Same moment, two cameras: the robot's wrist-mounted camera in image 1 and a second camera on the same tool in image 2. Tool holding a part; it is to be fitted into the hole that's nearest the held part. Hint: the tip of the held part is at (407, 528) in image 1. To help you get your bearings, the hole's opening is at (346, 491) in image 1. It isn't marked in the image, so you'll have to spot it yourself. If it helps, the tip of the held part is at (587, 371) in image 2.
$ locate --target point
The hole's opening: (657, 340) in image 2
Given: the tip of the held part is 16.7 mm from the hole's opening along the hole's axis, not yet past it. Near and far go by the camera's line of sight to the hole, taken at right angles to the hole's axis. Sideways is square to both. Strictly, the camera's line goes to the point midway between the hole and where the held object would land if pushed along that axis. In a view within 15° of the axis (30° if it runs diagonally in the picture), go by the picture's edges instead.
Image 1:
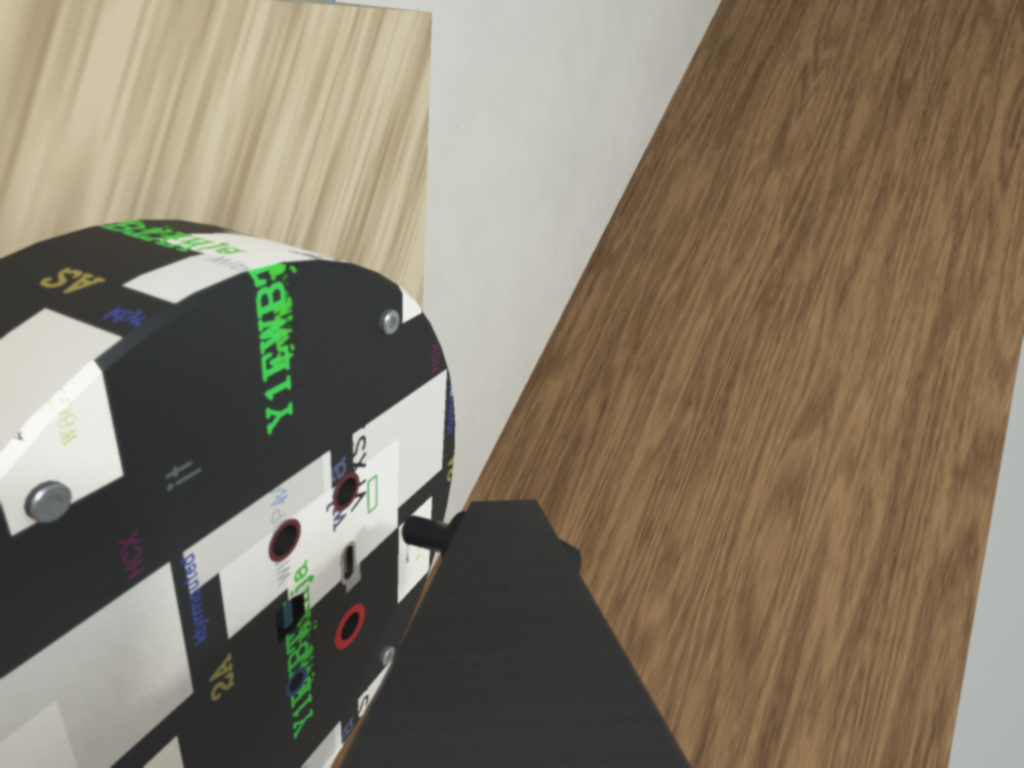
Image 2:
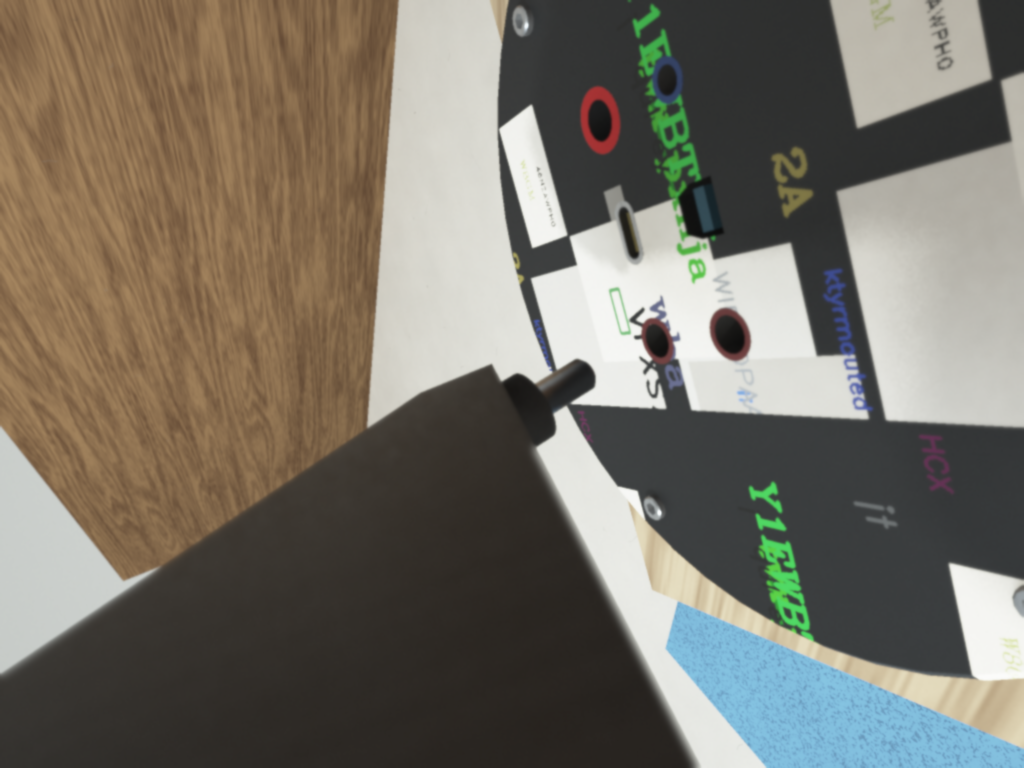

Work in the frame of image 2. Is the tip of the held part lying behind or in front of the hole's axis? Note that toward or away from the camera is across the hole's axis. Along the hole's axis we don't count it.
in front

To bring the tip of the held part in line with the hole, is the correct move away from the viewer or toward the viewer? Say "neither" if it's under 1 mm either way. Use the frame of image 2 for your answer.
away

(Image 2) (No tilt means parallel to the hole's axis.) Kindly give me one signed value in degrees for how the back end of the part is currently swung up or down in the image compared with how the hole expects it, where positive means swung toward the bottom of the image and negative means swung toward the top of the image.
+10°

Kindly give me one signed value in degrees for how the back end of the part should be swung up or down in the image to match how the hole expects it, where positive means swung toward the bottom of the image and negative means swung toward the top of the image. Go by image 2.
-10°

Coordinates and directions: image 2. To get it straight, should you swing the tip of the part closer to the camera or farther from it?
farther

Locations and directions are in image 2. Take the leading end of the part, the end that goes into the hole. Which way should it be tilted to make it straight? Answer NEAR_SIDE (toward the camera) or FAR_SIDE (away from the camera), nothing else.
FAR_SIDE

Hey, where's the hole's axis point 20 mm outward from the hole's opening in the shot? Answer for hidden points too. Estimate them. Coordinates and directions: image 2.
(560, 376)

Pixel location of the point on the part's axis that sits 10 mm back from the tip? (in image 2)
(538, 402)

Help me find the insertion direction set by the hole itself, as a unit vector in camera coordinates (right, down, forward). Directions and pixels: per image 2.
[0.85, -0.31, 0.42]

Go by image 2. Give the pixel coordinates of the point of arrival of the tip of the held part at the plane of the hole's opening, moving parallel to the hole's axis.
(668, 341)

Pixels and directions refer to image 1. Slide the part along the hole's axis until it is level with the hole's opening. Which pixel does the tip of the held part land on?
(336, 498)

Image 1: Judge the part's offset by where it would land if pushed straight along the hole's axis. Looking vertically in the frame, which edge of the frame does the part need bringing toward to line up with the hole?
The top edge

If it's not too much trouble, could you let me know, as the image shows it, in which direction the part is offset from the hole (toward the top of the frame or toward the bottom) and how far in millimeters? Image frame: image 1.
Toward the bottom of the frame, 2 mm

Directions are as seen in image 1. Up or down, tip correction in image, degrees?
Up 8°

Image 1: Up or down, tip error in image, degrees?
Down 8°

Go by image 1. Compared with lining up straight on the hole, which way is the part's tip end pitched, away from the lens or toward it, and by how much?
Away from the lens, 7°
